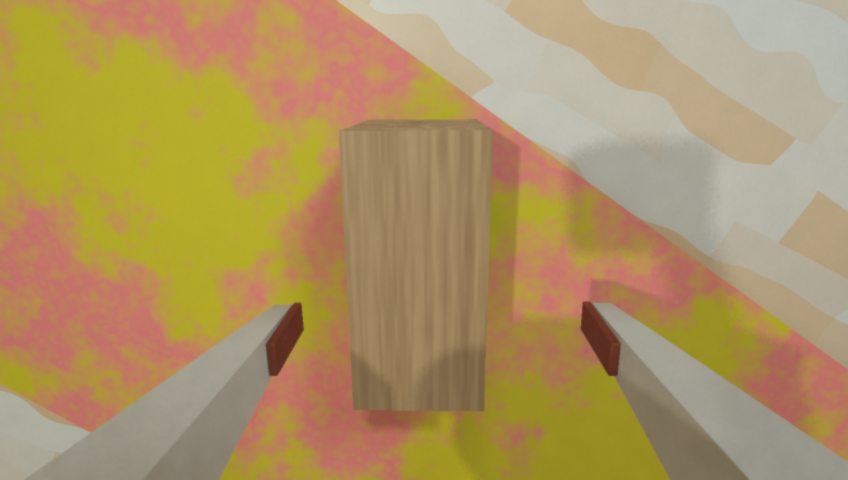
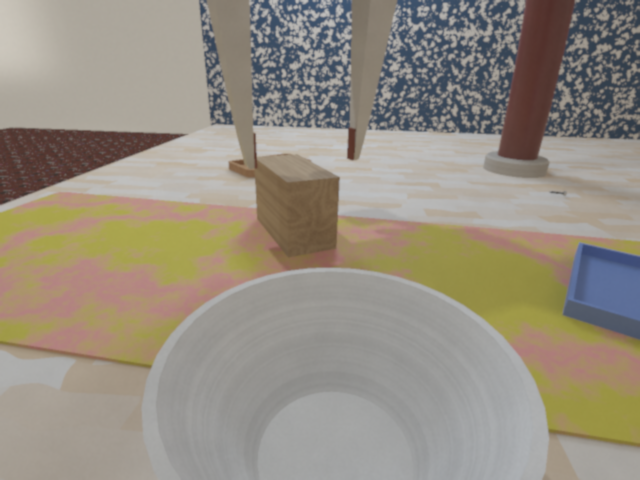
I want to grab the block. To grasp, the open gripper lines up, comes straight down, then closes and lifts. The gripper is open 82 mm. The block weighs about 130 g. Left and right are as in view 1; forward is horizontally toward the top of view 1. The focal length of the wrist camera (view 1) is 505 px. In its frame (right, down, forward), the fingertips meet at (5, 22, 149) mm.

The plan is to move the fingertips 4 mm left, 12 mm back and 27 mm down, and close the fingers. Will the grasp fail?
No

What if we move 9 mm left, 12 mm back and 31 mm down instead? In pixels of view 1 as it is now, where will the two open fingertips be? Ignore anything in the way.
(303, 309) and (530, 308)

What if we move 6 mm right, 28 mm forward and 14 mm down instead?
(328, 212) and (596, 209)

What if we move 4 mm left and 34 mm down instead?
(316, 275) and (545, 274)

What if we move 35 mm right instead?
(420, 317) and (702, 316)

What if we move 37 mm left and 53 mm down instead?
(245, 258) and (450, 257)

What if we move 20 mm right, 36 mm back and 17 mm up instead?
(365, 458) and (658, 460)

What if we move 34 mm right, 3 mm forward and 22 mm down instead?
(418, 281) and (665, 280)

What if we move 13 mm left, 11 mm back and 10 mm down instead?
(272, 334) and (528, 333)
